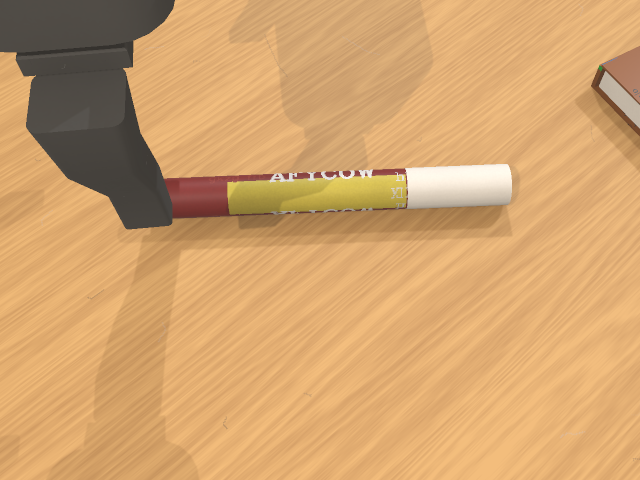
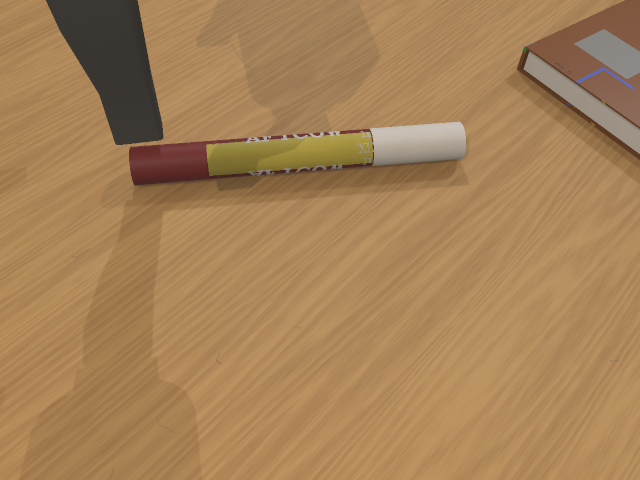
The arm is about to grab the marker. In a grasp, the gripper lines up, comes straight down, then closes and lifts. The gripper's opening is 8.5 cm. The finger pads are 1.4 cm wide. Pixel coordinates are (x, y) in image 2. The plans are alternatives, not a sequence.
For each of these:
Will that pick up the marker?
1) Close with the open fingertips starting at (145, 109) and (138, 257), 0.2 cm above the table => Yes.
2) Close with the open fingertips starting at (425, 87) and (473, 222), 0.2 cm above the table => Yes.
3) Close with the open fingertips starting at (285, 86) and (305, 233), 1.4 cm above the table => No.
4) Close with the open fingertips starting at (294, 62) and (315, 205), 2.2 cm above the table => No.
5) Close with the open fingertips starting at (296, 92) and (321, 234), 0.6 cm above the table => Yes.
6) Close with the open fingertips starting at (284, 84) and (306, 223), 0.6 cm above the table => Yes.
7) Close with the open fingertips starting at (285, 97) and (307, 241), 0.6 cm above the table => Yes.
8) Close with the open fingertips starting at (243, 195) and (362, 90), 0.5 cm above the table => Yes.
